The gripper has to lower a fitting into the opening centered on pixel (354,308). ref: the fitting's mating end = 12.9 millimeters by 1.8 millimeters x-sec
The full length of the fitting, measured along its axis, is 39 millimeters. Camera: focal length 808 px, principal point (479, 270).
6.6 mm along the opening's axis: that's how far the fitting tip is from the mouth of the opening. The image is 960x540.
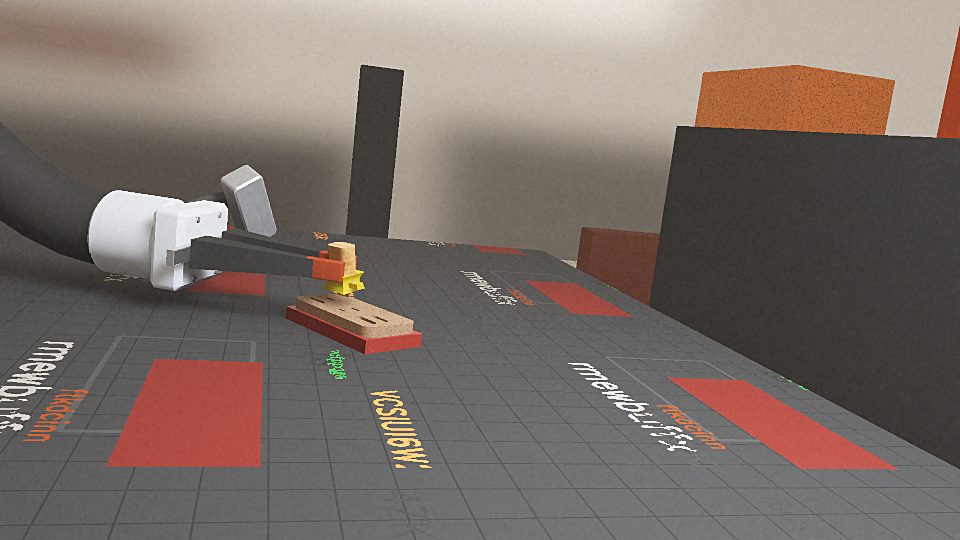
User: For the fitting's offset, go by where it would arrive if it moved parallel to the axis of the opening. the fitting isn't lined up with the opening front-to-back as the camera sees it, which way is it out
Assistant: back, away from the camera
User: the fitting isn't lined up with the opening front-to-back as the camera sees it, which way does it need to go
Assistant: forward, toward the camera
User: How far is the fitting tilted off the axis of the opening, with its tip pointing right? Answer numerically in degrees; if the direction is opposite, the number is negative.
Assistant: 7
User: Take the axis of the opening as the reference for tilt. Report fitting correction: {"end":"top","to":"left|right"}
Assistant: {"end":"top","to":"right"}
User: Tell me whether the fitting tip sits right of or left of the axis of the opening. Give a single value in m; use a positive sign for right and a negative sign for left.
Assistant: -0.0086
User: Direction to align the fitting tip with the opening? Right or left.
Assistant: Right
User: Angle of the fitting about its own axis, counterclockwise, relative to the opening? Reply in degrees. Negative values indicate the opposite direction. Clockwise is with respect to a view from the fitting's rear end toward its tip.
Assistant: 7
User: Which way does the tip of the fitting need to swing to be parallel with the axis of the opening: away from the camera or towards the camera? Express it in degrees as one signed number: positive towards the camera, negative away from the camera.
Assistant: 5
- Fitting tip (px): (343, 295)
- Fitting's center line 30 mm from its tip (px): (342, 257)
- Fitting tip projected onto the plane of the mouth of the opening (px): (342, 304)
